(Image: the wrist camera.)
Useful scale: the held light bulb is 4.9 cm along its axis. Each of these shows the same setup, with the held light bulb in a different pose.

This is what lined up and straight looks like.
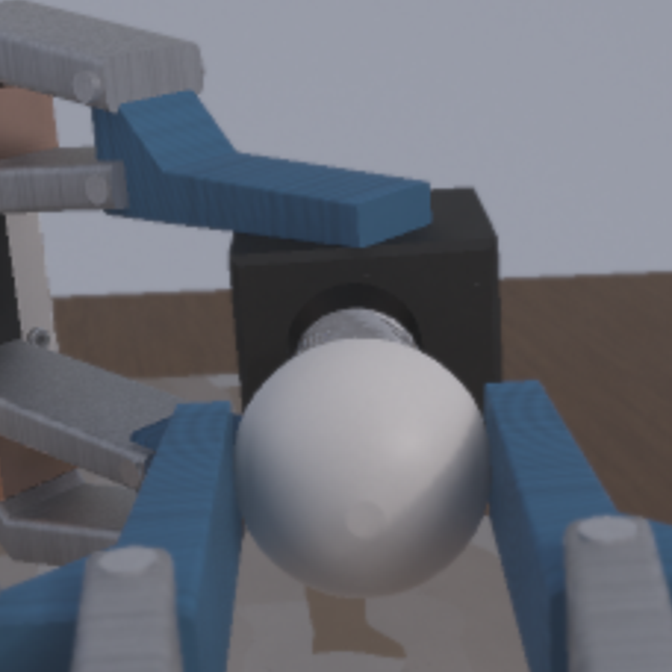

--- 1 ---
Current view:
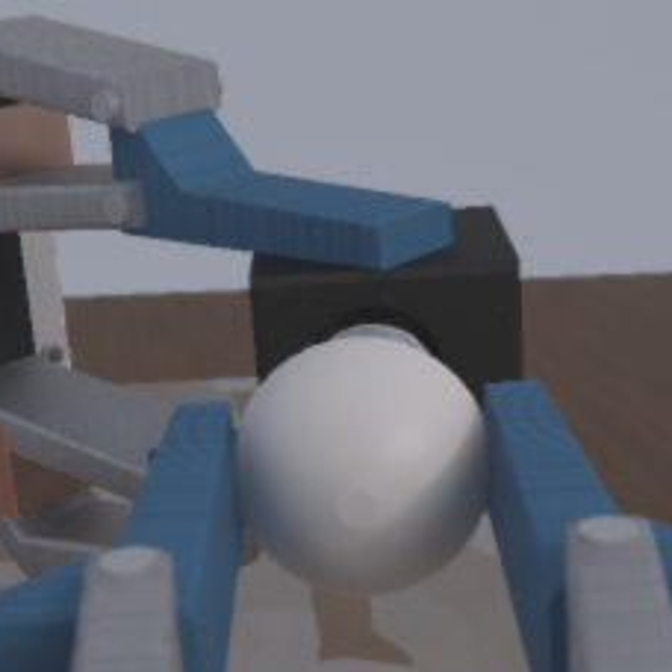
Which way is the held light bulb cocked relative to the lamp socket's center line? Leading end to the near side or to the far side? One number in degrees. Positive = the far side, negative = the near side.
+4
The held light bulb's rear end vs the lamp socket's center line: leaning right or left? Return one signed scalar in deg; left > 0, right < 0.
+3
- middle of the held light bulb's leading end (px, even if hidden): [373, 384]
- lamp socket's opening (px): [375, 371]

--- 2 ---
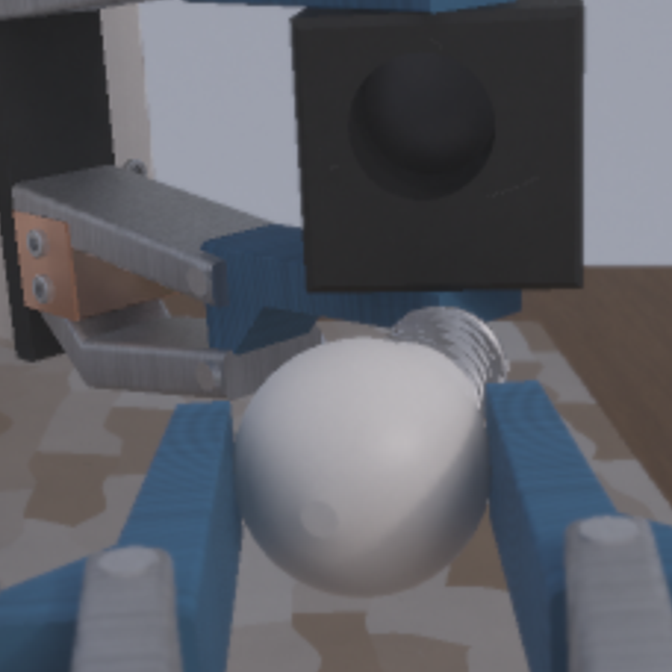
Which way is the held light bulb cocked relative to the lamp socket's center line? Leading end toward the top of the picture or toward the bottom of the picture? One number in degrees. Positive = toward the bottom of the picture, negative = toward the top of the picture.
-1
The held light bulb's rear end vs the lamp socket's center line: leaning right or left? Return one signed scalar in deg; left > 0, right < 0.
+12
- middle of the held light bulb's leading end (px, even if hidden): [446, 366]
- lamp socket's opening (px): [421, 127]

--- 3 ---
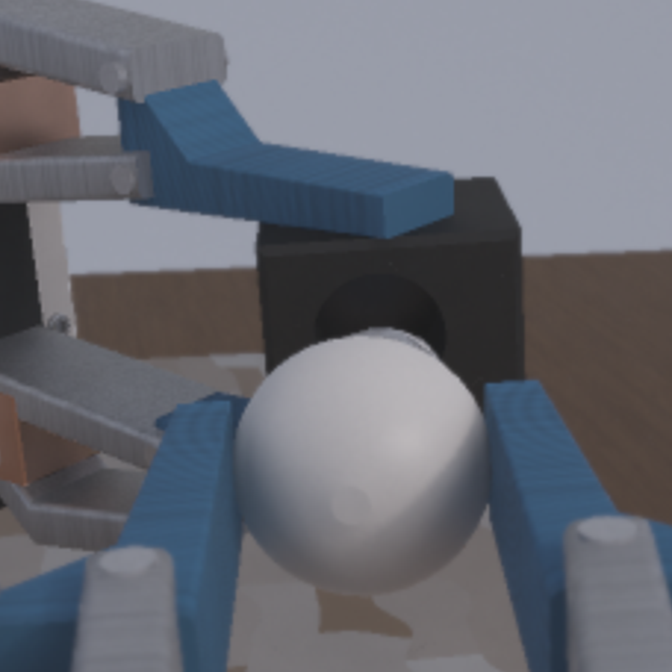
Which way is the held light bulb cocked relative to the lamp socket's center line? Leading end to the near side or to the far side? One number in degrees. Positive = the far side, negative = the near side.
+6
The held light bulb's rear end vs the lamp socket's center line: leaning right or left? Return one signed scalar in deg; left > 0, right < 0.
+5
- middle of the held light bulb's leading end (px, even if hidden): [383, 389]
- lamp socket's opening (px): [379, 338]

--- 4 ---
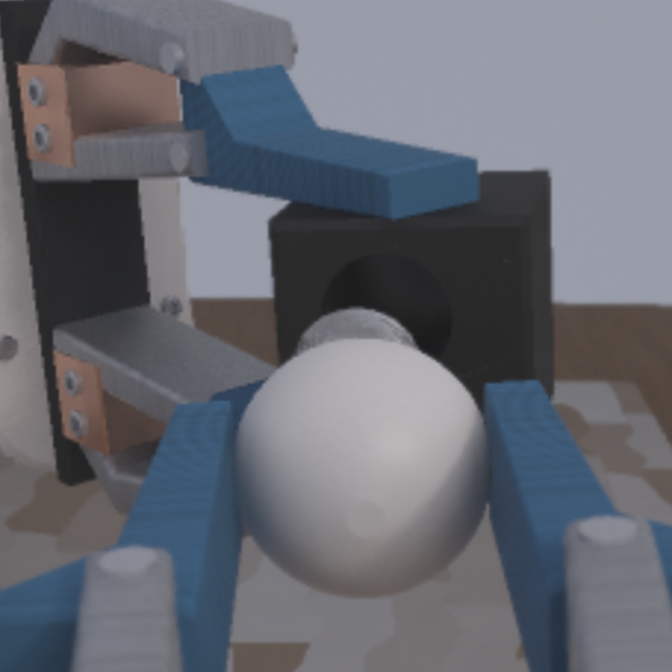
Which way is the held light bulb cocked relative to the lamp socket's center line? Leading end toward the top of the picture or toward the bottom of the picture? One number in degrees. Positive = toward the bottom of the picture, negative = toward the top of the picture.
0
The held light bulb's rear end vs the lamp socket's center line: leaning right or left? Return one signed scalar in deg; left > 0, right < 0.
-12
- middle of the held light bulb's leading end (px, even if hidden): [355, 368]
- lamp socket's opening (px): [385, 318]

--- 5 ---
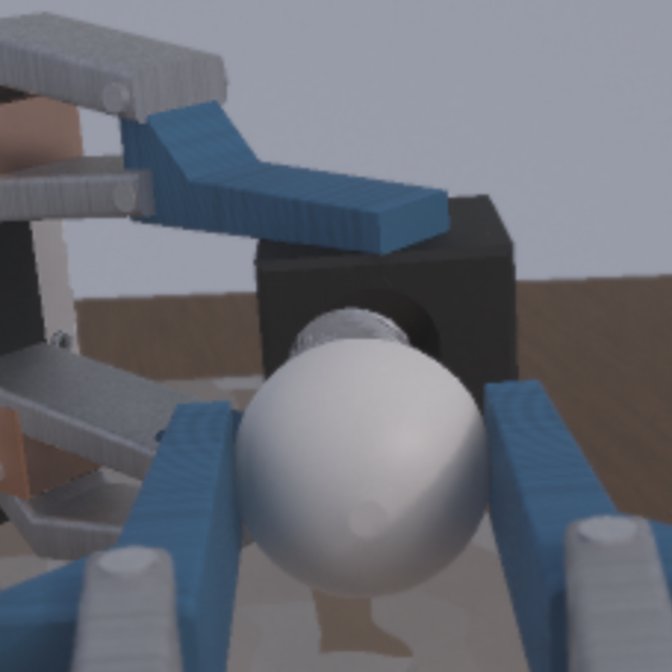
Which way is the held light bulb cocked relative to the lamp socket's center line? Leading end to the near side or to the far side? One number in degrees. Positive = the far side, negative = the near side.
0
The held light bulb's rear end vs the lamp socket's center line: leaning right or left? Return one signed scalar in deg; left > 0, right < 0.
-1
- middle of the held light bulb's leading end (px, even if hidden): [350, 368]
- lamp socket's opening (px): [375, 351]

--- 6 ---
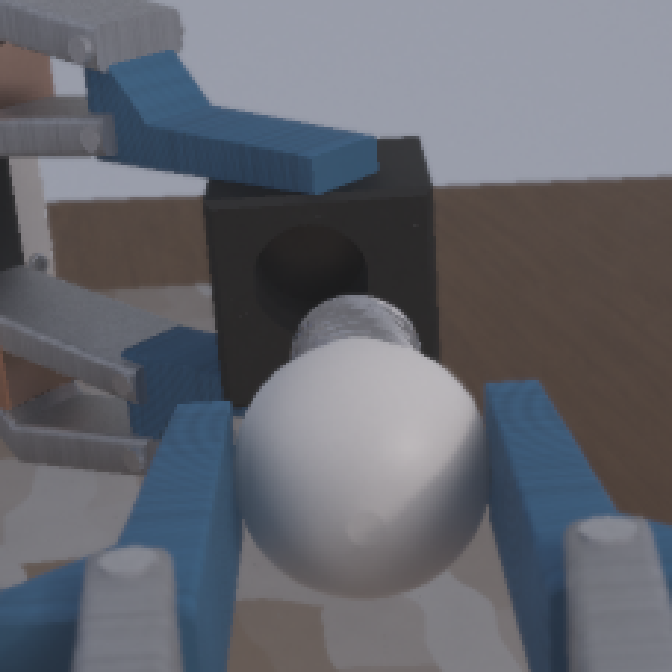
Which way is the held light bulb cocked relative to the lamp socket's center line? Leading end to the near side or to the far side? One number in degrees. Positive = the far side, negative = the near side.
0
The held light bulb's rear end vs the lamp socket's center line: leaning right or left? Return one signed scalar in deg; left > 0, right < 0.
0
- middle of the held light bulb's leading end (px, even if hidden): [354, 353]
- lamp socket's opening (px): [311, 280]
